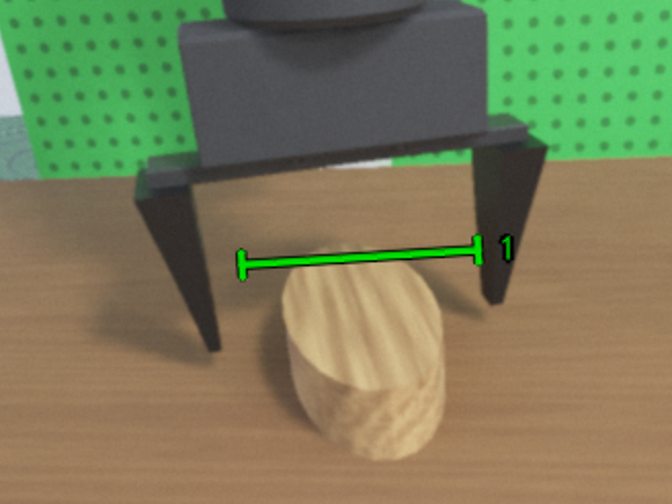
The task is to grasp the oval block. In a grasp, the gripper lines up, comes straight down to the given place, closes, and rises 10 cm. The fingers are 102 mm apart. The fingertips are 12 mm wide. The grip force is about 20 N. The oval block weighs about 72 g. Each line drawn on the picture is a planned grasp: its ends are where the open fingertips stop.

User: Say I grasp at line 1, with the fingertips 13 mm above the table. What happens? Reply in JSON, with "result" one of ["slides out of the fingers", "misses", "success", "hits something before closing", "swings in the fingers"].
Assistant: {"result": "misses"}
